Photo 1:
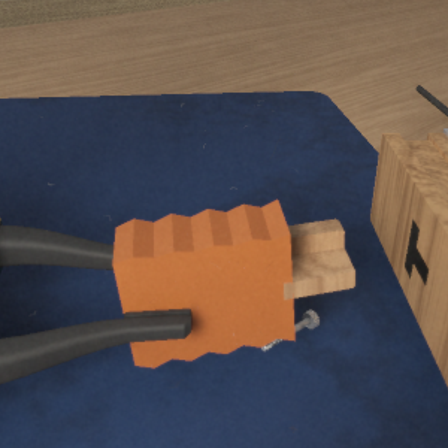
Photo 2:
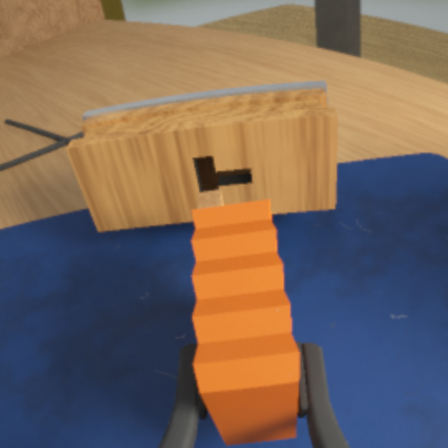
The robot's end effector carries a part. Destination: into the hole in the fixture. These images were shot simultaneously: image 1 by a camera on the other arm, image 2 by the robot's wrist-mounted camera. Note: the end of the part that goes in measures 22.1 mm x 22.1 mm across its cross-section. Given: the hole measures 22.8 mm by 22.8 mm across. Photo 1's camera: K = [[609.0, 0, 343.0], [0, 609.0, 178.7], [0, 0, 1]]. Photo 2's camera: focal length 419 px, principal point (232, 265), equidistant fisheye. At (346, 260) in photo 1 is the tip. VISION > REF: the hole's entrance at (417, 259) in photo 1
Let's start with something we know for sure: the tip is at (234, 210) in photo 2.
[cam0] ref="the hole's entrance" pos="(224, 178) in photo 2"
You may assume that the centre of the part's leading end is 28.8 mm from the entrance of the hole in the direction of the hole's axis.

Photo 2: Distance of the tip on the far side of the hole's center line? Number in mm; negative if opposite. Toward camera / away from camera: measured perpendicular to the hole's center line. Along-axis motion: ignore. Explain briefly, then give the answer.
Photo 2: tip at (234, 210), hole at (224, 178)
Photo 1: tip at (346, 260), hole at (417, 259)
Let g be the gap along the axis, d the offset away from photo 2's camera, and s the offset to the right in photo 2
s ≈ 3.9 mm
In photo 2 it looks 11.4 mm out along the axis: 0.54 g + 0.84 d - 0.02 s = 11.4
In photo 1 it looks 25.0 mm out along the axis: 0.94 g + 0.24 d - 0.24 s = 25.0
Solving: g = 28.8 mm, d = -4.9 mm
Answer: -4.9
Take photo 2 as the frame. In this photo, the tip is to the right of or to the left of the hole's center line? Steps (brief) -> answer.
Tip at (234, 210), hole at (224, 178)
Gap along the axis ≈ 28.8 mm
Pushed straight in, it lands at (234, 168)
Its miss has a component of 9.5 px to the right
Scale that way ≈ 2.44 px/mm
Offset = 9.5 / 2.44 = 3.9 mm
Answer: Right
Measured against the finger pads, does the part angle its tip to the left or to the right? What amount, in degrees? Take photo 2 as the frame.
Left, 4°
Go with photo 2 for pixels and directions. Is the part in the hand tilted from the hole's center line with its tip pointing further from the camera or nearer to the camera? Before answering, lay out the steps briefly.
If it were straight, the part would be seen about 37° from end-on
It's seen about 42° from end-on
Its tail end leans 42 - 37 = 5° further from the camera, so its tip points nearer to the camera
Answer: Nearer
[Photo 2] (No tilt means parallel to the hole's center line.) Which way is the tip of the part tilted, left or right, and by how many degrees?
Left, 4 degrees
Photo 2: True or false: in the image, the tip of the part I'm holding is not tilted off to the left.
False
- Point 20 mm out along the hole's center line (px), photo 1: (366, 262)
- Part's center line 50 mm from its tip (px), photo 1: (204, 284)
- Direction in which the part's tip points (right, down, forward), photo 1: [0.96, -0.13, 0.24]
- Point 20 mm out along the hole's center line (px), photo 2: (223, 206)
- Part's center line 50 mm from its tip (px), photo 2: (247, 333)
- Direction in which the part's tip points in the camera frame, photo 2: [-0.07, -0.76, 0.65]
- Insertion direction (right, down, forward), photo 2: [0.00, -0.70, 0.71]
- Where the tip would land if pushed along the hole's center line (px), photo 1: (423, 257)
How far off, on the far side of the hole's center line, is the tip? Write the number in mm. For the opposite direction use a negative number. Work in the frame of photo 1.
-6.2
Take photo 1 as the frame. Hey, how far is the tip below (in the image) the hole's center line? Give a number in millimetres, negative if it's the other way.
-0.8
